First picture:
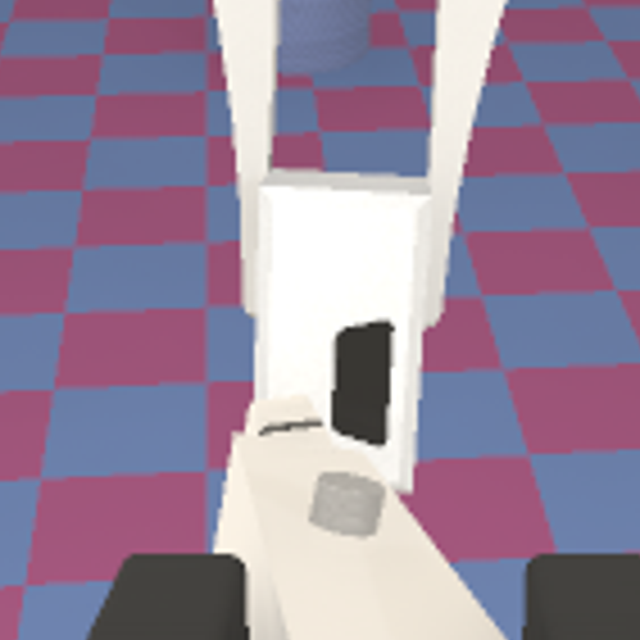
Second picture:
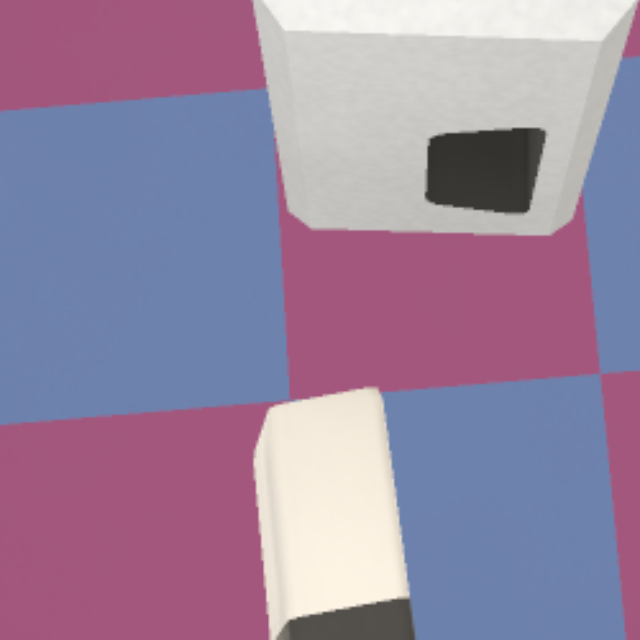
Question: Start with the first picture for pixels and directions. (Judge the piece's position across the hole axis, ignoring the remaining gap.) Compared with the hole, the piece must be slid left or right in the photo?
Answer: Right
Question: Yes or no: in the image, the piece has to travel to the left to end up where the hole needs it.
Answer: No
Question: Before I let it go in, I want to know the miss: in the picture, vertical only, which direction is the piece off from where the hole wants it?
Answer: Down
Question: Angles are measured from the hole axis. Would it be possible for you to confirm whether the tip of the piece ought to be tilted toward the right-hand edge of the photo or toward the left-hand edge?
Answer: It ought to be tilted toward the right-hand edge.
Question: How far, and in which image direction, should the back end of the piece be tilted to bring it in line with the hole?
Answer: 10° to the left
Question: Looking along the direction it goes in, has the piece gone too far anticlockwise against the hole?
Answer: No
